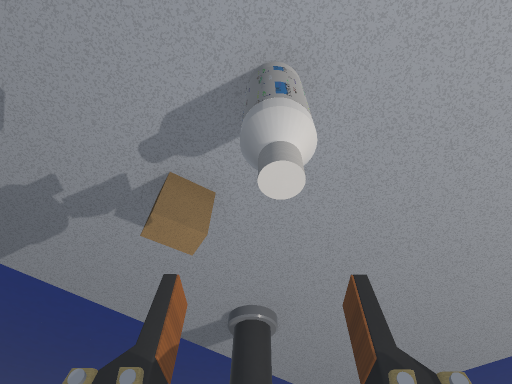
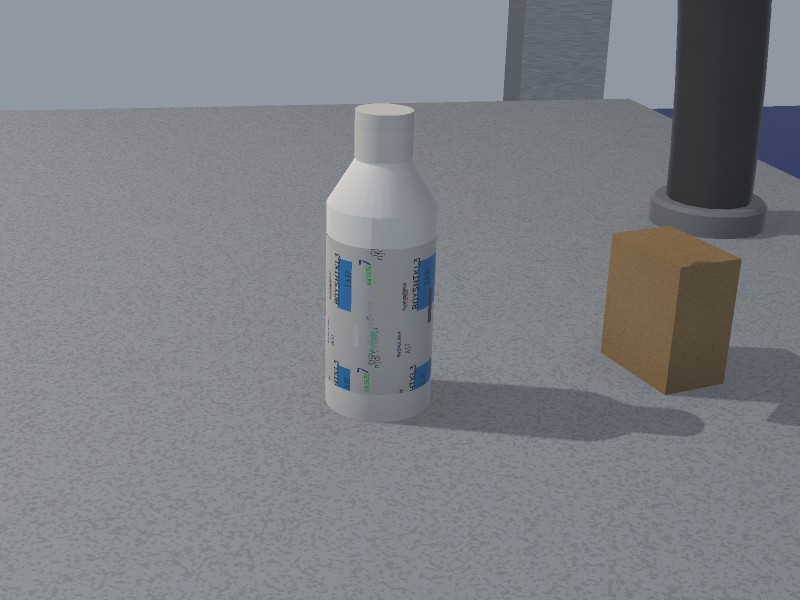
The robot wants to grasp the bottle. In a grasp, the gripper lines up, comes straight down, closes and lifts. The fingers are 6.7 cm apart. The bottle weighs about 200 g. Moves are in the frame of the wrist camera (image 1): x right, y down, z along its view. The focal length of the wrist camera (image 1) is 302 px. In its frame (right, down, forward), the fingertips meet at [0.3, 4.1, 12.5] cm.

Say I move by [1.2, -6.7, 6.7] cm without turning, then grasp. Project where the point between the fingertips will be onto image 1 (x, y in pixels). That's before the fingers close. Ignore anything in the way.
[280, 149]

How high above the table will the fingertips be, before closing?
12.7 cm

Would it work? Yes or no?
Yes

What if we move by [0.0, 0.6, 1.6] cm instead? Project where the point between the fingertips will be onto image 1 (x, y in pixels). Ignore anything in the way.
[263, 291]

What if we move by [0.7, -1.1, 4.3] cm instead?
[274, 244]

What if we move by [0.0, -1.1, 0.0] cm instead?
[264, 263]

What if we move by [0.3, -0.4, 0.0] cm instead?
[271, 281]
